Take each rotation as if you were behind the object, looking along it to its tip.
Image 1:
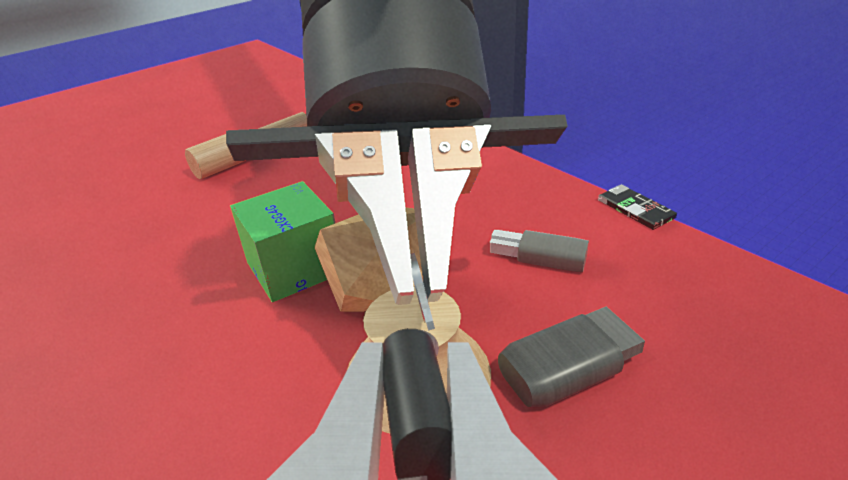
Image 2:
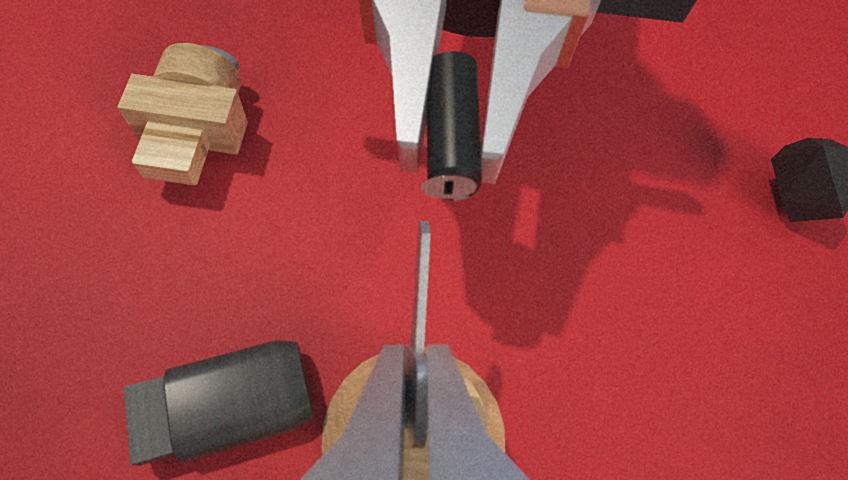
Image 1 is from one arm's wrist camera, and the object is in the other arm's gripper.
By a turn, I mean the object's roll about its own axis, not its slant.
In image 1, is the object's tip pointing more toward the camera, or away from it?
toward
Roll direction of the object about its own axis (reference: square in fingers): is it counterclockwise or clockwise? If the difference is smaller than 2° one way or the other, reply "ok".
clockwise
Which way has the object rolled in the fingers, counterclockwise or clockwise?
clockwise
